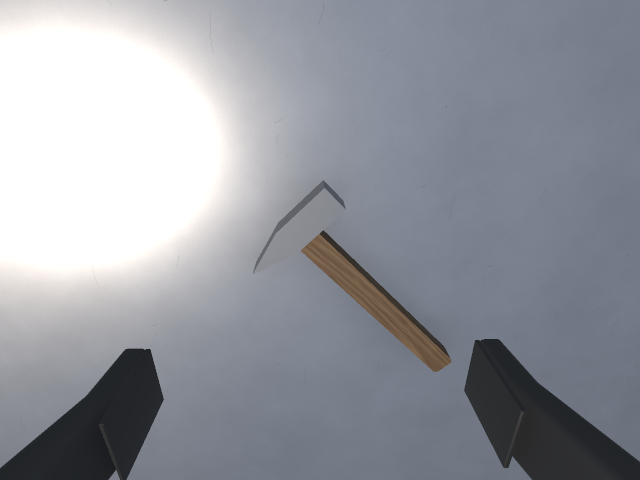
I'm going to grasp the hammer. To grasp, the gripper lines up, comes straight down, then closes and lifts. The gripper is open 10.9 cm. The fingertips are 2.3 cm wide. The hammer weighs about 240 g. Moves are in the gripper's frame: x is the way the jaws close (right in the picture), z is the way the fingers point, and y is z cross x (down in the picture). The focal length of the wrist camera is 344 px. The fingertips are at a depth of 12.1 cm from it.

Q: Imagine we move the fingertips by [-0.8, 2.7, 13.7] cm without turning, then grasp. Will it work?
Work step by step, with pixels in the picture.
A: Open fingertips: [228, 261] and [374, 258]
Their height above the table: 0.7 cm
Way in: clear.
The fingers overlap it by 1.4 cm from their tips.
Width at the pads: 7.7 cm
Once gripped, the pads press on it about 10° from head-on.
Weight: about 240 g
Center of mass: [311, 236], 1.9 cm horizontally from the middle of where it's gripped
The pads can hold that.
Answer: Yes.

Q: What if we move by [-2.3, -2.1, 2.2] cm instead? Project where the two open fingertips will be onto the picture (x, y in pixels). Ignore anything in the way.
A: [109, 290] and [395, 283]

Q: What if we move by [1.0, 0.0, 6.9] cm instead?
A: [228, 274] and [432, 270]

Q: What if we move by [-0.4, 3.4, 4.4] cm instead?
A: [198, 359] and [413, 353]

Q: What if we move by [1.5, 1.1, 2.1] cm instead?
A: [221, 353] and [479, 346]
